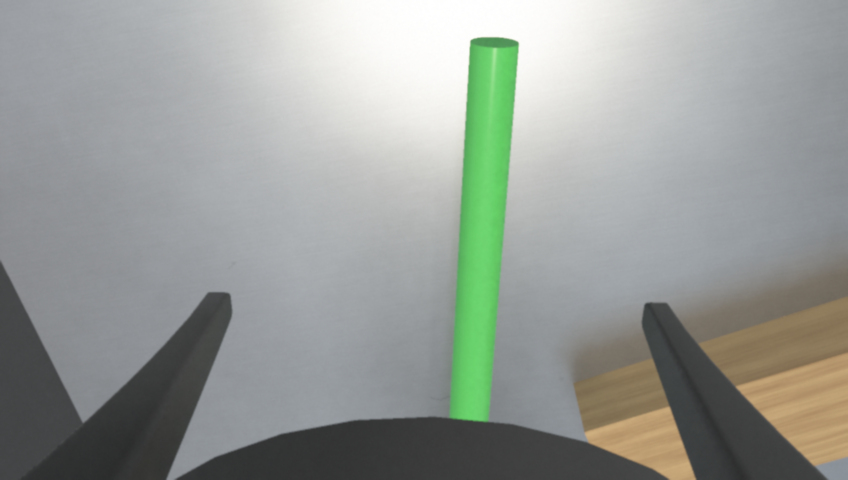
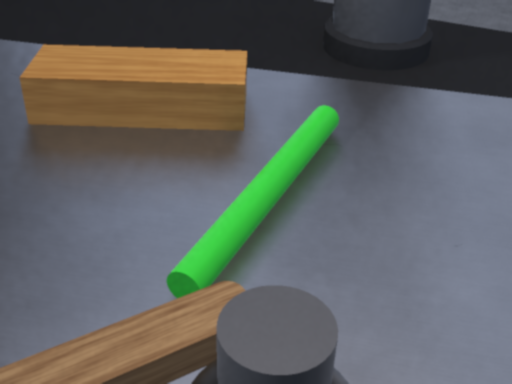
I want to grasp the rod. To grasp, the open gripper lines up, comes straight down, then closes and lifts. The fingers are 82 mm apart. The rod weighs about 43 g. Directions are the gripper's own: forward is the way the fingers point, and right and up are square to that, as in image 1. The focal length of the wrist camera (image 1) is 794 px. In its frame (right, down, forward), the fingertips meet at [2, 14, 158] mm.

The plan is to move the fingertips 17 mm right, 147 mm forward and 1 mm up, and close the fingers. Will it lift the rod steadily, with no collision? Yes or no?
No
